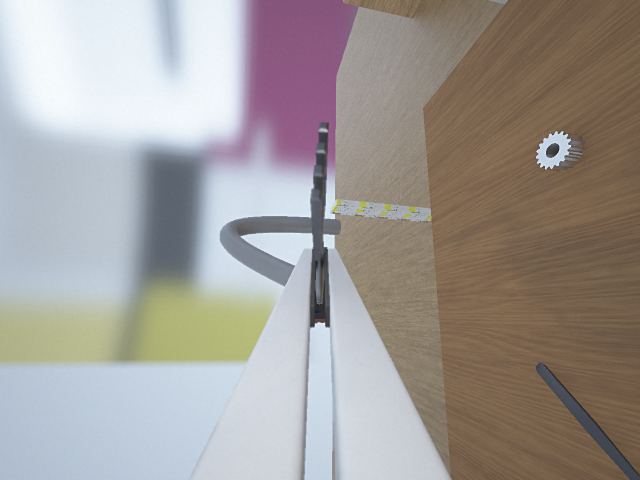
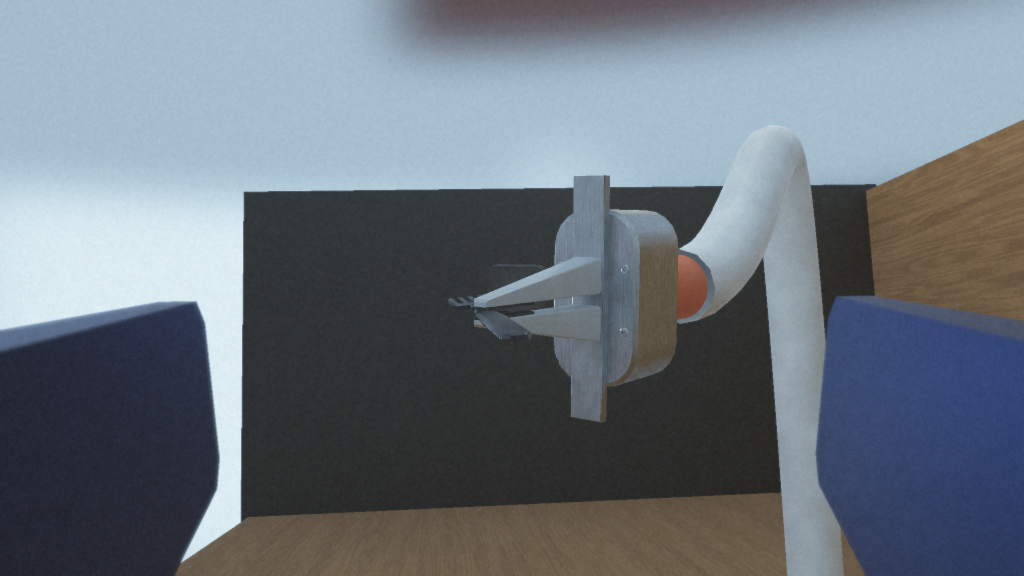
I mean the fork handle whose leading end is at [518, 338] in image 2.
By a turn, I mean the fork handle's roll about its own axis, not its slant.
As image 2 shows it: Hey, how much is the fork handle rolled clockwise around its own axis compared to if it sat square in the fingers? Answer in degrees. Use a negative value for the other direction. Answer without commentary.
-5

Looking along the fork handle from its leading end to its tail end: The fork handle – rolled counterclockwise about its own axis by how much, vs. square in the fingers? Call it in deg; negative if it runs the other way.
5

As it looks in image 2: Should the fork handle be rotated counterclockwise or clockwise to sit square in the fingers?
clockwise
